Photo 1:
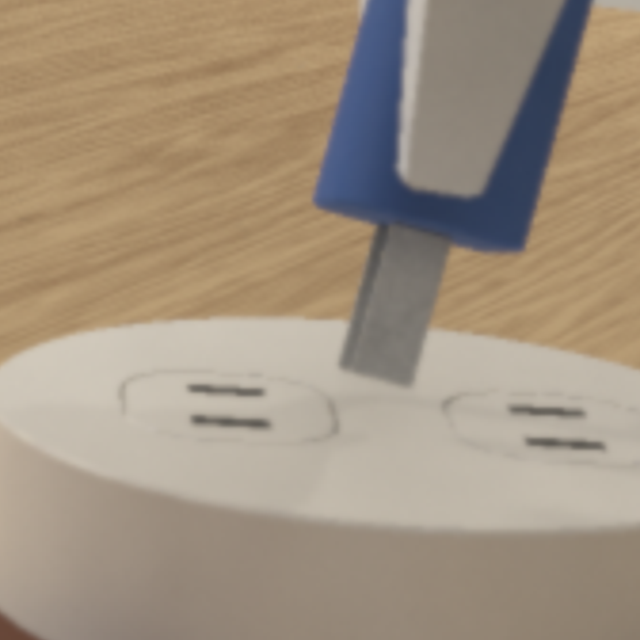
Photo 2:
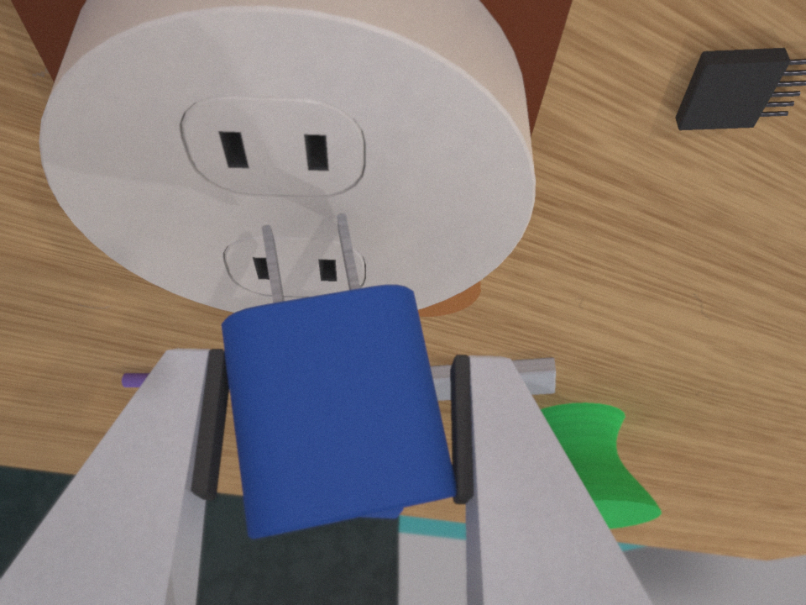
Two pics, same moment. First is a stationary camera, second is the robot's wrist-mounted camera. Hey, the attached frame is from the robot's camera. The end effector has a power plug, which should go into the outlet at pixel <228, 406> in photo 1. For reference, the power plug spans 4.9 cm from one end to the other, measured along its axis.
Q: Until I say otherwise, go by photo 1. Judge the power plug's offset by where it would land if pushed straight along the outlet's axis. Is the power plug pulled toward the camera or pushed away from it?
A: pushed
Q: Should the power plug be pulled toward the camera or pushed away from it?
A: pulled
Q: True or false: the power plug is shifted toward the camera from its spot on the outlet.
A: False
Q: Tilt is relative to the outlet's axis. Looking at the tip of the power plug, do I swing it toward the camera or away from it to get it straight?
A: Away
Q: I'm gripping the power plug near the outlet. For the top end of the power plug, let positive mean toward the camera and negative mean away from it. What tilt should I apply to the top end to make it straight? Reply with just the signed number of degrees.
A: 13
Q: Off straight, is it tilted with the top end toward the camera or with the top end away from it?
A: Top away
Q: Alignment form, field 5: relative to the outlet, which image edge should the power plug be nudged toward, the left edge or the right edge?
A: Left edge
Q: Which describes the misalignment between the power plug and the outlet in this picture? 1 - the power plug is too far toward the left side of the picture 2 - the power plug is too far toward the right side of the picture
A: 2
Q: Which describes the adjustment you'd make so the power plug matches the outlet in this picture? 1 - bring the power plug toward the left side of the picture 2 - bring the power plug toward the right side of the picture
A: 1
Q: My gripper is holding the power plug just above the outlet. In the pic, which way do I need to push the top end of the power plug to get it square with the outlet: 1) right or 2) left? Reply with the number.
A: 2
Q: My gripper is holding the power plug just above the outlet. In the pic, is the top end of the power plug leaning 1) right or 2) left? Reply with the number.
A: 1
